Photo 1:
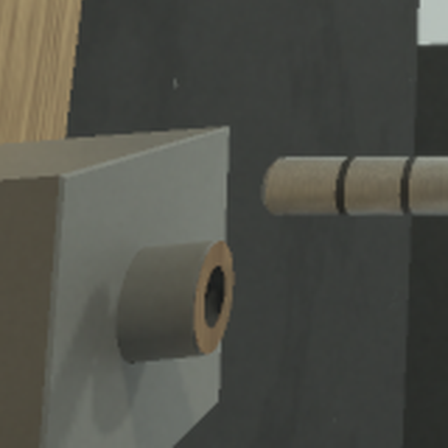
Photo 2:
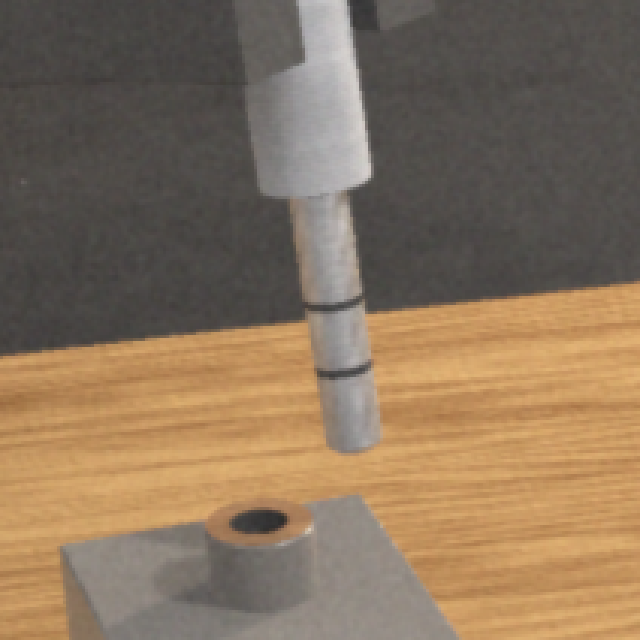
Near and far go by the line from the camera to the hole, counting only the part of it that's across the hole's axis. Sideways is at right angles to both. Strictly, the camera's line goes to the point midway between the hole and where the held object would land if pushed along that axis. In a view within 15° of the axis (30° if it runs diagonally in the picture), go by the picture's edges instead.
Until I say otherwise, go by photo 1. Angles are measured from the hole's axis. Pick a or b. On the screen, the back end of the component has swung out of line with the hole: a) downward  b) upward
a

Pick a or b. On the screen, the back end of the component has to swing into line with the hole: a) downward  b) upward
b

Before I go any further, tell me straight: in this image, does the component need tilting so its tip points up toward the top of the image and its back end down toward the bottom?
No

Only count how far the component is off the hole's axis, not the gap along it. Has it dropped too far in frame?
No

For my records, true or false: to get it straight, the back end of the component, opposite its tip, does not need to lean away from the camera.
False

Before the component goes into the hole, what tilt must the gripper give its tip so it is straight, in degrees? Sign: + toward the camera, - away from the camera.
+6°
